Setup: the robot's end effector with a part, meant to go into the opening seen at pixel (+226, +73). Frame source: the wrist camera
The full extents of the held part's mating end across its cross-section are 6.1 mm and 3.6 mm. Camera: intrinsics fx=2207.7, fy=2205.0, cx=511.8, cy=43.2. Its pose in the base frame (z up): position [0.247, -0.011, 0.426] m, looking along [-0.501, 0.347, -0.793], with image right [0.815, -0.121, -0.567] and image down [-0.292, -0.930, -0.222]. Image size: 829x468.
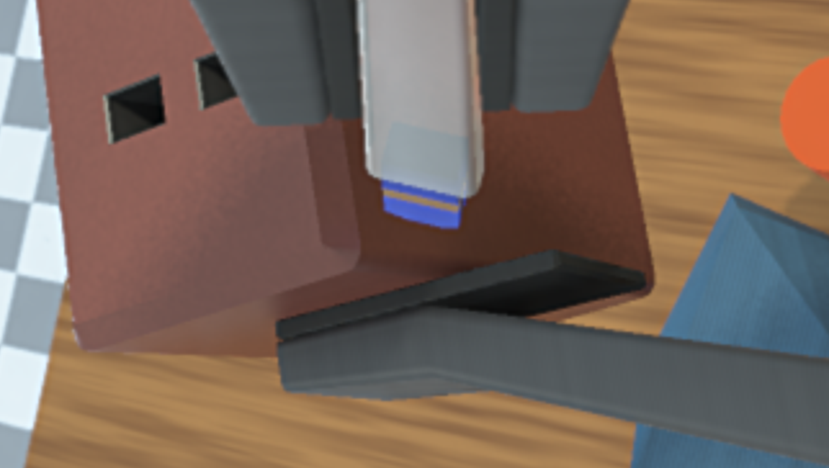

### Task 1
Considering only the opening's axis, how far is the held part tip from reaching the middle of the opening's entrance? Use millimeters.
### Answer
4 mm
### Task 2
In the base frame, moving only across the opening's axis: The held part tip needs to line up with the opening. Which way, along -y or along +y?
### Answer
+y
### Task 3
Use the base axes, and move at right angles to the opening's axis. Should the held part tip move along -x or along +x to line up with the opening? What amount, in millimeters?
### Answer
22 mm -x
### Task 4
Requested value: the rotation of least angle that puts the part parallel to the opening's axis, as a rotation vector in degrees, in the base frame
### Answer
[11, -37, -3]
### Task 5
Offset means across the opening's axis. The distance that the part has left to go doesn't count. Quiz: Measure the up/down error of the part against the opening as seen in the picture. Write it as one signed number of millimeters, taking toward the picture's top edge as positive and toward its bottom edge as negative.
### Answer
-9 mm
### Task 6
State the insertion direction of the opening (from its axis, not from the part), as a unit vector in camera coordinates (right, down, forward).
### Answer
[0.56, 0.14, 0.82]
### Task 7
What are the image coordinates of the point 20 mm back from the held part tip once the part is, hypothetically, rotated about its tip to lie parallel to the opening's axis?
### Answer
(270, 194)
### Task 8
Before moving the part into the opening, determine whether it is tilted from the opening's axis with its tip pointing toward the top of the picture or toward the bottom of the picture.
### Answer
Down
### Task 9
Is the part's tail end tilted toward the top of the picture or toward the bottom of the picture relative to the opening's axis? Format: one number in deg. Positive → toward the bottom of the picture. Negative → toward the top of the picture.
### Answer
-23.3
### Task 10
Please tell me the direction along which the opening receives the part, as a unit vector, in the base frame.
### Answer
[0.01, 0.09, -1.00]
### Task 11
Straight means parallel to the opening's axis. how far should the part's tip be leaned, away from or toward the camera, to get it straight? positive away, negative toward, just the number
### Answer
-31.4°
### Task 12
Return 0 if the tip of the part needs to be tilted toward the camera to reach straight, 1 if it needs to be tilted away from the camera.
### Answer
0
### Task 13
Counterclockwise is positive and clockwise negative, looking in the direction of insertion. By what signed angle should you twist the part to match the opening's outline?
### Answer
+20.2°
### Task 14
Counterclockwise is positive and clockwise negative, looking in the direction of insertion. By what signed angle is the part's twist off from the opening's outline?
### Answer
-20.2°
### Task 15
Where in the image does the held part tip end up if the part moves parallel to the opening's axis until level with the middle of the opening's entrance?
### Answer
(455, 218)
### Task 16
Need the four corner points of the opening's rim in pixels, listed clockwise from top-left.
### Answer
(195, 61), (251, 39), (258, 86), (201, 107)
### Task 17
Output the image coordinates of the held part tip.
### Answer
(428, 214)
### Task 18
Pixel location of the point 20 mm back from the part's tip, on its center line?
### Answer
(422, 111)
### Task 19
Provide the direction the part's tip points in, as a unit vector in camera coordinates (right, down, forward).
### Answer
[-0.01, 0.45, 0.89]
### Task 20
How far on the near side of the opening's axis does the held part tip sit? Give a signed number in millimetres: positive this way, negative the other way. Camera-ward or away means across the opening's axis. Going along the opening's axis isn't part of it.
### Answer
28
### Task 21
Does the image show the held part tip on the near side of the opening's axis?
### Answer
Yes
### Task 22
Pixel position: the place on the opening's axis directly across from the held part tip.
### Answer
(197, 68)
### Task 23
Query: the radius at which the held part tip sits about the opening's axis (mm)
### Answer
29
